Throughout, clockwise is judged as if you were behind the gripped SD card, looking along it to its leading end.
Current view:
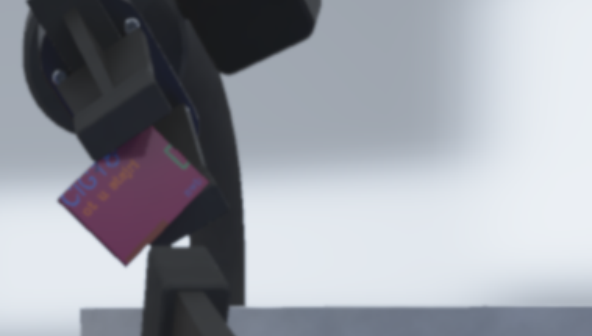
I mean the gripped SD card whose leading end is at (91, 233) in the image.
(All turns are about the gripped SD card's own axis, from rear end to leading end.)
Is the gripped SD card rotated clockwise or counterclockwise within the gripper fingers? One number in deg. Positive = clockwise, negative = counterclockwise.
26
